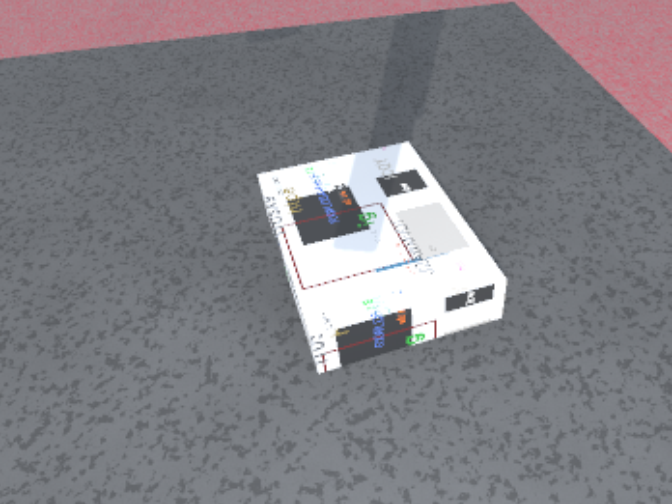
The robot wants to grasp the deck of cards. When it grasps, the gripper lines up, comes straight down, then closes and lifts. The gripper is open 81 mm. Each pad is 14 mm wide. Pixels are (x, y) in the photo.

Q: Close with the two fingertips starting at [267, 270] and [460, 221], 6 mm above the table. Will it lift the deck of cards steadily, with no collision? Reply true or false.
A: true
